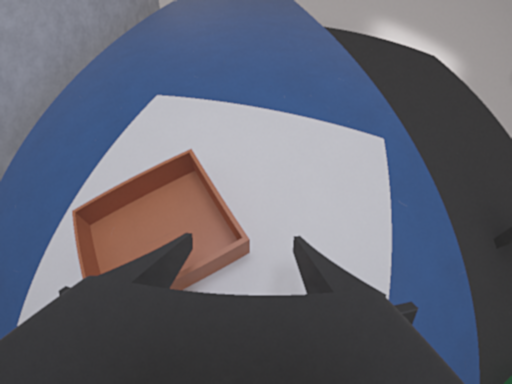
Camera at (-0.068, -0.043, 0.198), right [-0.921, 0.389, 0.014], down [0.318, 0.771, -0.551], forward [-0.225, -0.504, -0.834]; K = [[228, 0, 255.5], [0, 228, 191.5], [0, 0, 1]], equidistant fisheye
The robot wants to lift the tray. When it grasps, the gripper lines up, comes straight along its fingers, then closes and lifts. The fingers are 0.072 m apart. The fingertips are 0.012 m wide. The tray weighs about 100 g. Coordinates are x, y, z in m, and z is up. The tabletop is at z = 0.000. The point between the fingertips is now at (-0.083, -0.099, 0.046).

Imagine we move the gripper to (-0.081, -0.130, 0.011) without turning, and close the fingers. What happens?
It swings in the fingers, since they grip too far from its center of mass.

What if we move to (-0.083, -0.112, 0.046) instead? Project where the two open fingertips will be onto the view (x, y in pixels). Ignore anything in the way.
(188, 224) and (284, 227)

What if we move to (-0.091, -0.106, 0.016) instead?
(207, 242) and (291, 244)
